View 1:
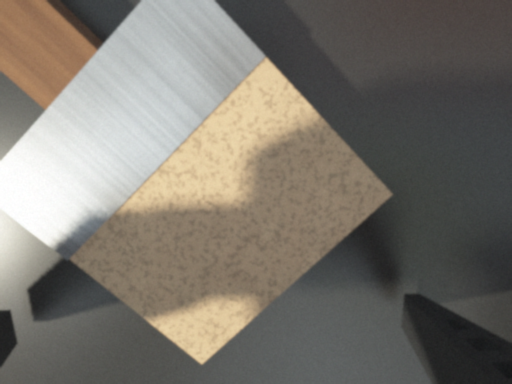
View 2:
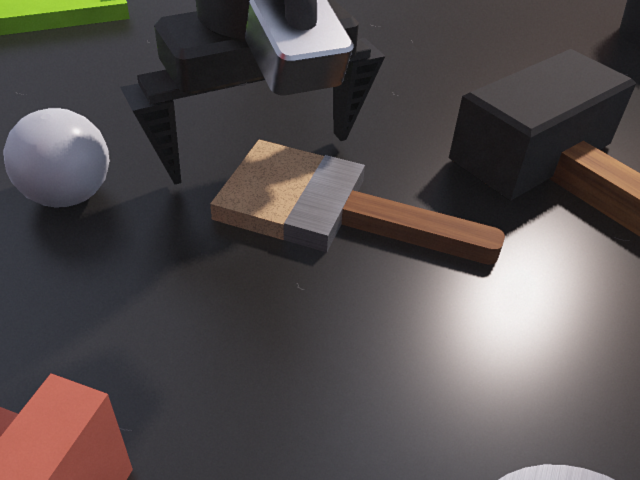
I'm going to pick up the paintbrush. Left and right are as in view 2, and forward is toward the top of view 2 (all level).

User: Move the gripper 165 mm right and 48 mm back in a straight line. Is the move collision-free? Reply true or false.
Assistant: false
